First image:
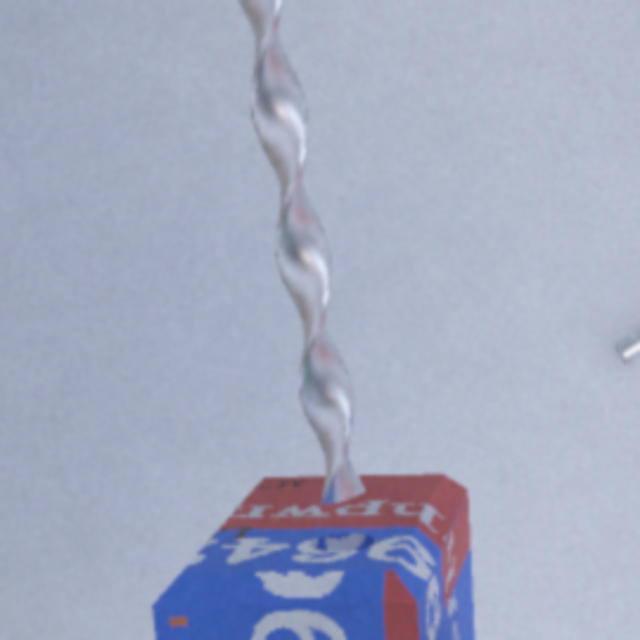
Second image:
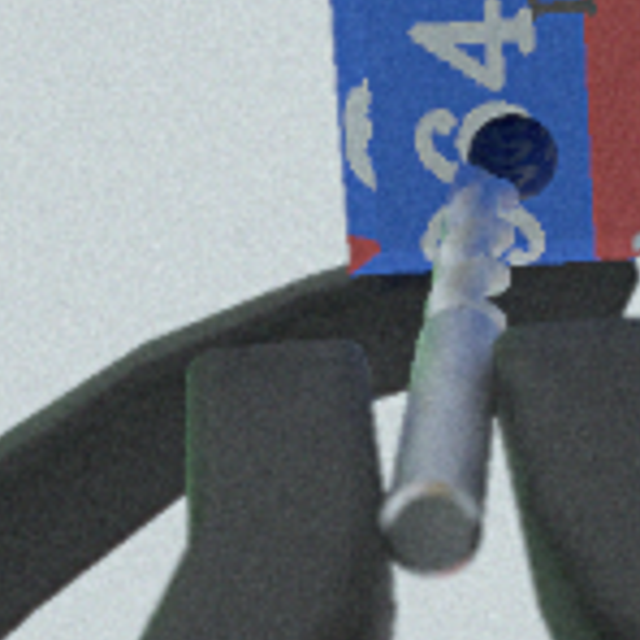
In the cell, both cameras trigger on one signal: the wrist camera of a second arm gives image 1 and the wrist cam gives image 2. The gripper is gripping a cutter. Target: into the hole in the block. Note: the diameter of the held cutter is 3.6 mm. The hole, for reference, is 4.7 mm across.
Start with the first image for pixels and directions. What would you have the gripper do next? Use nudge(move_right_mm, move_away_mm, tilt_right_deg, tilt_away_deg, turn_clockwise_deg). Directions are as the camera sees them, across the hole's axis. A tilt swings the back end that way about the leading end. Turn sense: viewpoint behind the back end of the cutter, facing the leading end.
nudge(-0.2, 1.6, 5, 3, 0)
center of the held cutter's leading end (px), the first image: [343, 496]
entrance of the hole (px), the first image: [343, 542]
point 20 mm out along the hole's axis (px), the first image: [322, 245]
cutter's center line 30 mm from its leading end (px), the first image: [266, 29]
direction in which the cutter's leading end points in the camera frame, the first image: [0.13, 0.91, 0.40]
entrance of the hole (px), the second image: [512, 158]
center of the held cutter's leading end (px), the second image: [485, 189]
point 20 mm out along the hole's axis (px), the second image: [531, 273]
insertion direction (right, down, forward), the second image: [-0.08, -0.35, 0.93]
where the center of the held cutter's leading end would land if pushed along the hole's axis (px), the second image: [482, 169]
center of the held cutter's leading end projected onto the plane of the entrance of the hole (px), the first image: [346, 548]
